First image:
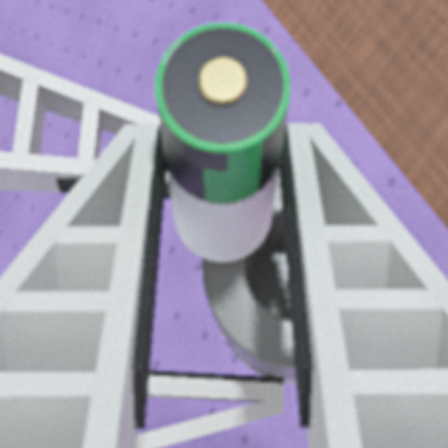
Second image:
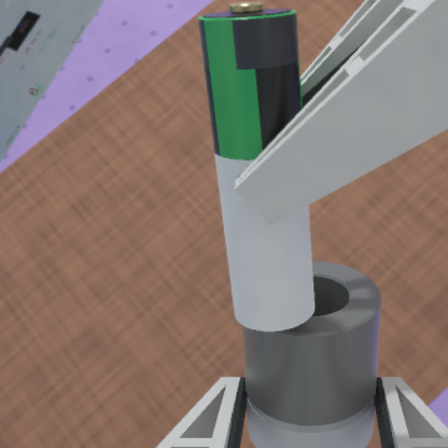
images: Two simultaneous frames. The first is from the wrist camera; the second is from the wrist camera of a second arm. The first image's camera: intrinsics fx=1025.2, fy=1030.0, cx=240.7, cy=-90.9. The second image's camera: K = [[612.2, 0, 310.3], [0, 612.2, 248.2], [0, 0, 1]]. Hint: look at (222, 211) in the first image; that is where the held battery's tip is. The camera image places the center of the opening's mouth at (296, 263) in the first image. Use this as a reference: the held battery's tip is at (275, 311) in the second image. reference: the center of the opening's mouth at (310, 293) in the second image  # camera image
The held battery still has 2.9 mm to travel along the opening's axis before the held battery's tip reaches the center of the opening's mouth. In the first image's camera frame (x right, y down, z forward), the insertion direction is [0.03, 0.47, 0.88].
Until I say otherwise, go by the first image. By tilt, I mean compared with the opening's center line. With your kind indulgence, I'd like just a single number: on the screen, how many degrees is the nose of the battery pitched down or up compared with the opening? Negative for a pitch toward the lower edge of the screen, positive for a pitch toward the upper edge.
-3°

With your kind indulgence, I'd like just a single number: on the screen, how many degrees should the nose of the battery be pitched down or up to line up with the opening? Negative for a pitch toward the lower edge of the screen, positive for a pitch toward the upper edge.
+3°

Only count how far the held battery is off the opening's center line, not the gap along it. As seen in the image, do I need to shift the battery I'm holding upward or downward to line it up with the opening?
downward

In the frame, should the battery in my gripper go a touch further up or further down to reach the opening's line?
down

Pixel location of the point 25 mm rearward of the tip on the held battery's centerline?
(222, 158)

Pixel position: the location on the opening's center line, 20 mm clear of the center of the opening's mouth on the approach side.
(299, 237)

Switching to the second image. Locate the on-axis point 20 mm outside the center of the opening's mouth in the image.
(310, 199)

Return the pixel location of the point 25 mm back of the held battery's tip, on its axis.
(262, 177)

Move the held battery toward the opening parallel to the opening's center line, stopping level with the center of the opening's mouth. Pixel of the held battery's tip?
(275, 325)

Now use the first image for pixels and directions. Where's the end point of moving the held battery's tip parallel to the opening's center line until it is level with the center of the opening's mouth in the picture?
(223, 215)
